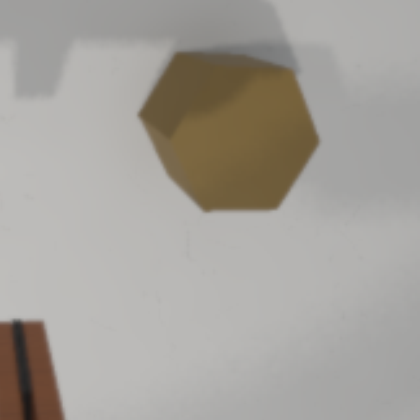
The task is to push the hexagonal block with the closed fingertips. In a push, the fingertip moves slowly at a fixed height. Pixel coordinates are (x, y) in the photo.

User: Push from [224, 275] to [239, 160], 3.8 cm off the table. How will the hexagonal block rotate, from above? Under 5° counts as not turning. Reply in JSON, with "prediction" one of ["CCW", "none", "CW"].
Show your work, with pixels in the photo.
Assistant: In the photo, it goes mostly up.
The center of mass is at [226, 127]. Projected to the push's height, it's at [243, 137].
The push's line passes through the center of mass.
Pushing up, through the center of mass, slides it with almost no turn.
Answer: {"prediction": "none"}
